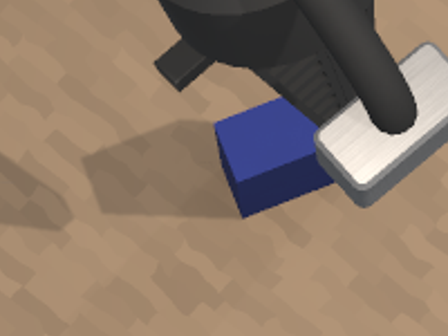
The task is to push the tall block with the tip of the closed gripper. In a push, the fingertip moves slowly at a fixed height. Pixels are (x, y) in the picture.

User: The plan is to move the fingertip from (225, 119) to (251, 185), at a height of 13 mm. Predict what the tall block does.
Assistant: It slides, and turns counterclockwise by about 40° (seen from above).
